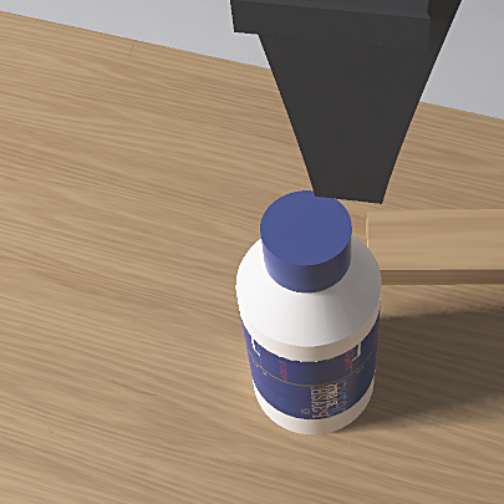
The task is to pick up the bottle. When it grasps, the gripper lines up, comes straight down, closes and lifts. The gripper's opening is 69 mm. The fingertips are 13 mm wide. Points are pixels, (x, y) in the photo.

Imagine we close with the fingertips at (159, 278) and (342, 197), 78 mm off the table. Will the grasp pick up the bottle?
No.
